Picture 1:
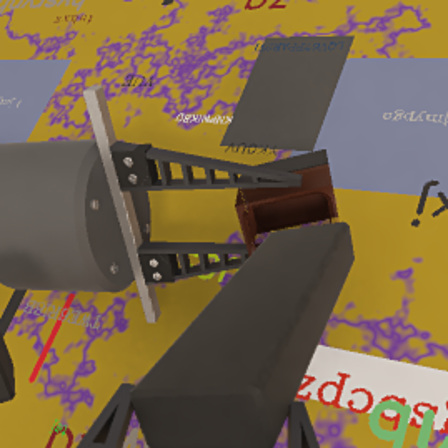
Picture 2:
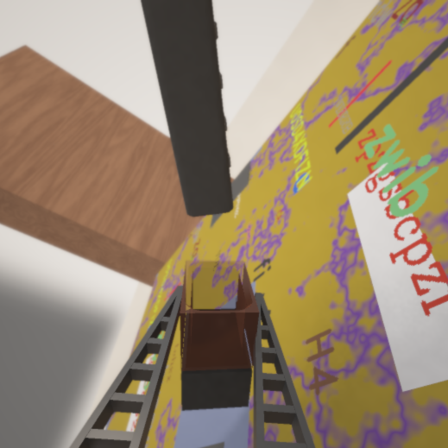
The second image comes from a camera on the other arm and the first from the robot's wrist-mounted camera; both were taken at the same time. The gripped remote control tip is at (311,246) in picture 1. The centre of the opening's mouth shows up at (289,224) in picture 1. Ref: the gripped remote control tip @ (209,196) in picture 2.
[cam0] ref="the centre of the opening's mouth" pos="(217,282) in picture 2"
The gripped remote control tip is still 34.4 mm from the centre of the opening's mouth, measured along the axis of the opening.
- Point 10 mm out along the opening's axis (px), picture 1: (290,234)
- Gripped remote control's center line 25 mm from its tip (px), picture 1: (297,269)
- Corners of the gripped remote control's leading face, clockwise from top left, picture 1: (272,233), (346,223), (352,259), (279,267)
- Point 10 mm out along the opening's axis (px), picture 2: (218,261)
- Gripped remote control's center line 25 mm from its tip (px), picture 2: (199,131)
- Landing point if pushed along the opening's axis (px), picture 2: (207,272)
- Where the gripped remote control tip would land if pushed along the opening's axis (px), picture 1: (309,211)
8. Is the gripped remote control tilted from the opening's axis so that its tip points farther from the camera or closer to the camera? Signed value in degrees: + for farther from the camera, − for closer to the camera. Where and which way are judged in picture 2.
13
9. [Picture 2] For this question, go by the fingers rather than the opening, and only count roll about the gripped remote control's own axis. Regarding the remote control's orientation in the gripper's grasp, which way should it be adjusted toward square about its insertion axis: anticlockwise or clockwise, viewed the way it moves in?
Clockwise
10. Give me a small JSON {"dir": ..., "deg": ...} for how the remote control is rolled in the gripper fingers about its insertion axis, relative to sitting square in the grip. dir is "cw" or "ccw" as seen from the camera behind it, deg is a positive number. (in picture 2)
{"dir": "ccw", "deg": 20}
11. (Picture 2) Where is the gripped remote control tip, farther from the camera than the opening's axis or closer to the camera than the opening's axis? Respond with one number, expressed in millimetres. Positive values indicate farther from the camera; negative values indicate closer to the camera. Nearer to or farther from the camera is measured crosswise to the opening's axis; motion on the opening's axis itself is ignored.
9.4
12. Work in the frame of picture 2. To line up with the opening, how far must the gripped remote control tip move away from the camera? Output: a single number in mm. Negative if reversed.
-9.4
